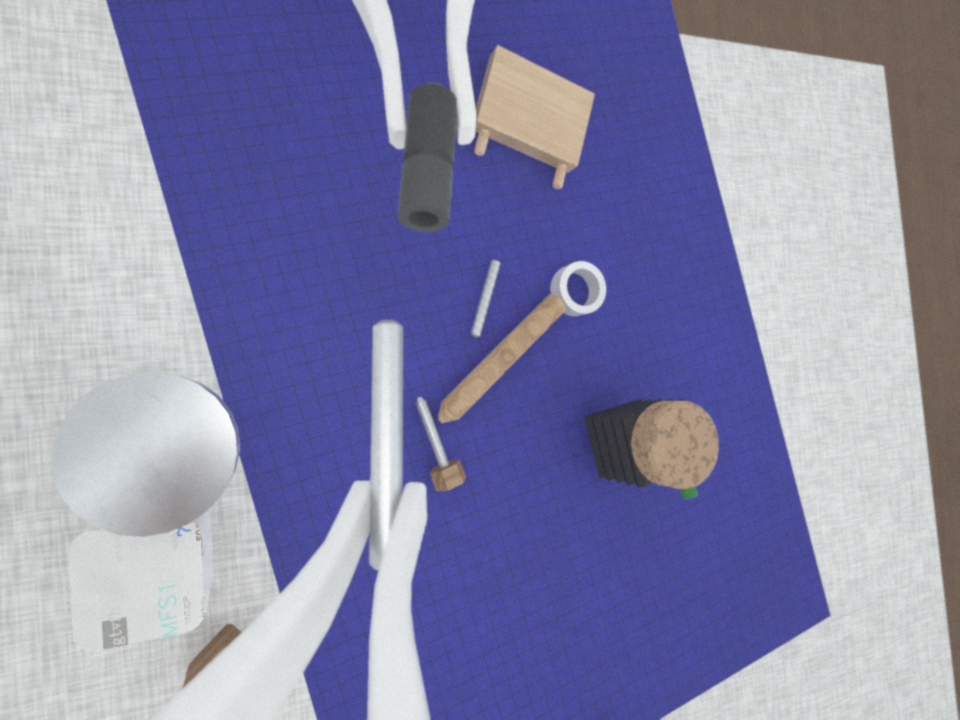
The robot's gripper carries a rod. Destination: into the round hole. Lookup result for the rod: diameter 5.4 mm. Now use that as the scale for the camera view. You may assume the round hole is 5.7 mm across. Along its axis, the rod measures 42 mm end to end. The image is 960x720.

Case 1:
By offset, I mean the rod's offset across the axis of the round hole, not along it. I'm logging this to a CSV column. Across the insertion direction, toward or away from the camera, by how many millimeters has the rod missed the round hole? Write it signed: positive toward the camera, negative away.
-5.6
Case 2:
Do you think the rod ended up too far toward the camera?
No
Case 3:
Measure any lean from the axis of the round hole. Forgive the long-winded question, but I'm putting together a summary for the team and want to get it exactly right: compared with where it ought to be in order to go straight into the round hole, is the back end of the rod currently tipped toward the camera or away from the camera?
Away
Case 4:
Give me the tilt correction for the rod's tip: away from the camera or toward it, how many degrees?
Away from the camera, 3°
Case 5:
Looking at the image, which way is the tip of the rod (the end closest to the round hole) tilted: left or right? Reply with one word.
left
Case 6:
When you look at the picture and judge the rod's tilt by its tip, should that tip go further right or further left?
The tip should go further right.
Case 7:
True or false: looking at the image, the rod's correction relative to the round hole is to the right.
True
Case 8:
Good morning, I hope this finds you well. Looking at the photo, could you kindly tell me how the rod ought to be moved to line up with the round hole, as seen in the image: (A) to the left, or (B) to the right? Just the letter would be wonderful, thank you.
B
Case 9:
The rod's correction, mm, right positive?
4.6 mm
